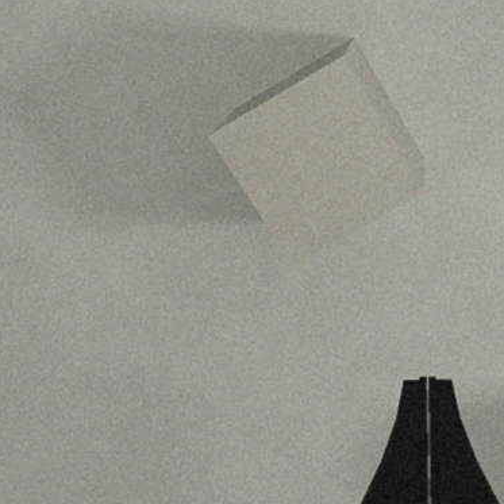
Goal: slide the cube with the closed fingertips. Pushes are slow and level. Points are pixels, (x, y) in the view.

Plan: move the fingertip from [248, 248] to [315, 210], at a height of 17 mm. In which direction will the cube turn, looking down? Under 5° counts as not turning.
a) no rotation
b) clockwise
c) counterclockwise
c

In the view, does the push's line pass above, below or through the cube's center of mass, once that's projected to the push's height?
Below it

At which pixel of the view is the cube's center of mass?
[324, 147]

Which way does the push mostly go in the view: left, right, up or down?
right
